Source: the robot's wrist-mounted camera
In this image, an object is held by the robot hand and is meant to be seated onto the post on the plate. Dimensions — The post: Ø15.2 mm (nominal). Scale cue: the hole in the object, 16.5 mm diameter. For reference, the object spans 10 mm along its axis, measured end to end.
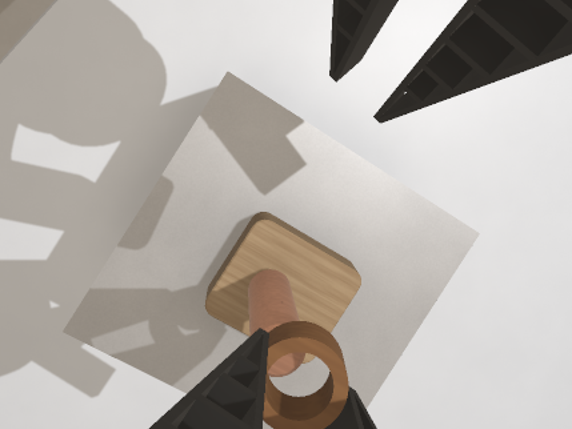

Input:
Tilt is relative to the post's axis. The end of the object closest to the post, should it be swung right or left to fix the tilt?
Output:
It should be swung left.
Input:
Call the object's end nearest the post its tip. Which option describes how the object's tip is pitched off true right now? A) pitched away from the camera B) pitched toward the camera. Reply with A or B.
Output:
A
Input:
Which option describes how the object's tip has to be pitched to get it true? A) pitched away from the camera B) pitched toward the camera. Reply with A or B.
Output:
B
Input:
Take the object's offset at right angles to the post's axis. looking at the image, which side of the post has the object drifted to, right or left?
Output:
right
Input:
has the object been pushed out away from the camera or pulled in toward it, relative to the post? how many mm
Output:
pushed out away from the camera, 1 mm
